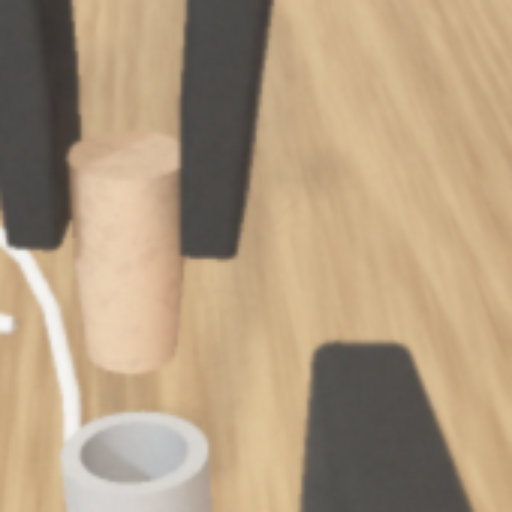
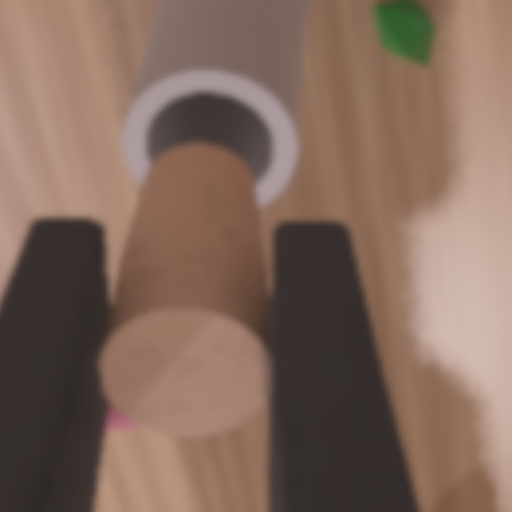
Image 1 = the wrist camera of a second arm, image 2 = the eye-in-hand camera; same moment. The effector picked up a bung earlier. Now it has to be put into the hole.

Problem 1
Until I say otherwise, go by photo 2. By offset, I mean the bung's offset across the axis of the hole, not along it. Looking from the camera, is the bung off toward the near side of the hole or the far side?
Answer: Near side

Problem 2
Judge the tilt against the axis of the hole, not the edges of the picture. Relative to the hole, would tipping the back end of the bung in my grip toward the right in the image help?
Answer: No
